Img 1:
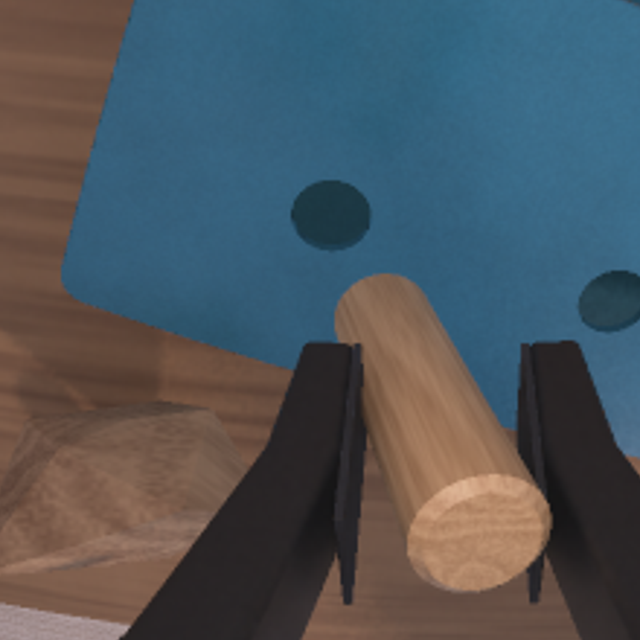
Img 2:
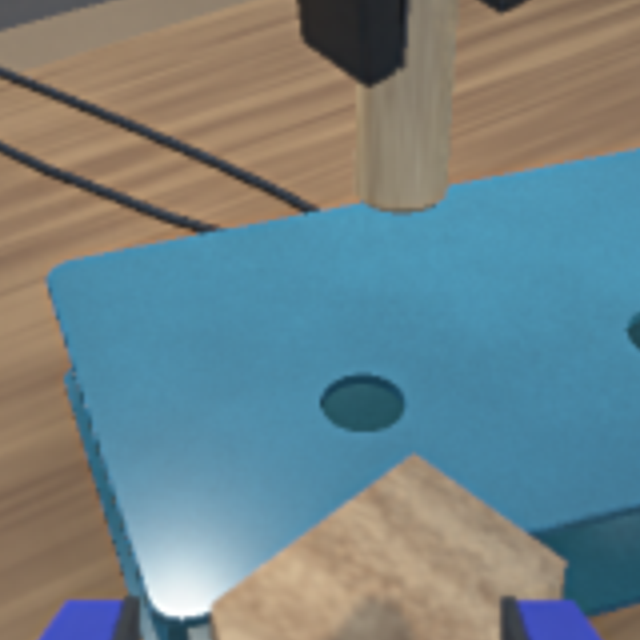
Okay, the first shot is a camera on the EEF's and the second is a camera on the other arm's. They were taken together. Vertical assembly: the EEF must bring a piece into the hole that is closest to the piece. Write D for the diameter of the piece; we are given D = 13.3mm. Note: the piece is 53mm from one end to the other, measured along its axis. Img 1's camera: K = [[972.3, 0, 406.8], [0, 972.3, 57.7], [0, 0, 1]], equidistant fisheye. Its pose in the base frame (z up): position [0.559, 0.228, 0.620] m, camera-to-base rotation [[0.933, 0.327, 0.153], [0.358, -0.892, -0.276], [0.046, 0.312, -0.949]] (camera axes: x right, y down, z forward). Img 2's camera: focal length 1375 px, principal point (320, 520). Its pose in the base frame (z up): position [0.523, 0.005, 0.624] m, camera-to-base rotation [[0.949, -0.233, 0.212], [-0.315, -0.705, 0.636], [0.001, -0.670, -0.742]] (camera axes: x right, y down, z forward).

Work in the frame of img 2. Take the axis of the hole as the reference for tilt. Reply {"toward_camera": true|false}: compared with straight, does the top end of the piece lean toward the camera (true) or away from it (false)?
{"toward_camera": false}
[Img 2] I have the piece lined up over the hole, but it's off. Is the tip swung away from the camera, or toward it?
Toward the camera.
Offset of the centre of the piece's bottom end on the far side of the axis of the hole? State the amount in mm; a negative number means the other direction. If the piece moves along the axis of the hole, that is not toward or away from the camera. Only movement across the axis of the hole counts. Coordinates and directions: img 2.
7
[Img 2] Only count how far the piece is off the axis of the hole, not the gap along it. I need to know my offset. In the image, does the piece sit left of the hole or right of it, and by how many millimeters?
Right of it, 4 mm
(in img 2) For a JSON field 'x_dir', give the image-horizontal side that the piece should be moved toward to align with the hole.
left
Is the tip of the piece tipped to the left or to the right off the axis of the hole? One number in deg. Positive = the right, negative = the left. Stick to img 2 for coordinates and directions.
0.5
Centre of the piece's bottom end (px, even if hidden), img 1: (381, 315)
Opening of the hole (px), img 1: (331, 216)
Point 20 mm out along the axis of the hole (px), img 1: (328, 277)
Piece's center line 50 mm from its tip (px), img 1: (474, 522)
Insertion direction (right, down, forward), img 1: [-0.05, -0.31, 0.95]
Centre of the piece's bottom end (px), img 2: (400, 198)
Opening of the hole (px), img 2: (363, 402)
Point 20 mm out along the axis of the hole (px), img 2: (366, 303)
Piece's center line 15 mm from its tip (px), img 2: (404, 94)
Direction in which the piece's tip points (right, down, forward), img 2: [-0.01, 0.82, 0.57]
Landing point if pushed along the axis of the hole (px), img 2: (390, 375)
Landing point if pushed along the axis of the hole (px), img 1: (376, 204)
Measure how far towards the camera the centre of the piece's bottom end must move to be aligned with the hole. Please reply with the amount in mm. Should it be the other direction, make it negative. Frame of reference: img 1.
-2
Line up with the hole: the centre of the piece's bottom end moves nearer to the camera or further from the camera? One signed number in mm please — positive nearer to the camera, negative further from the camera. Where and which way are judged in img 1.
-2
